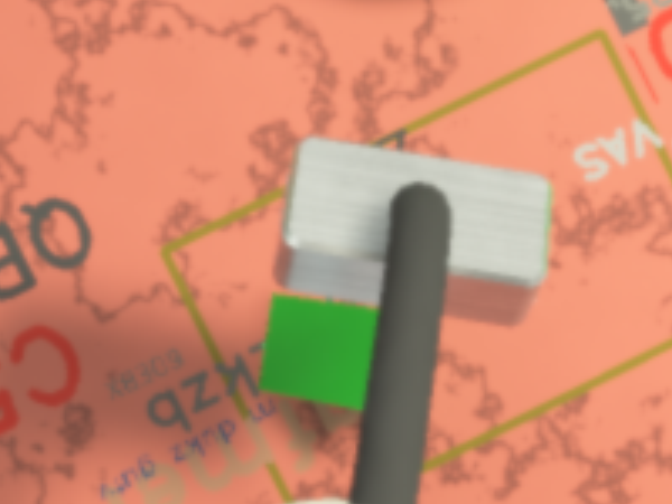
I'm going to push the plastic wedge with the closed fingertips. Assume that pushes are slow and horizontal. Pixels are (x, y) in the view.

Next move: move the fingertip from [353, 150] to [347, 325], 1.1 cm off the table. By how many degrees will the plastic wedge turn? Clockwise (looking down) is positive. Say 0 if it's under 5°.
0
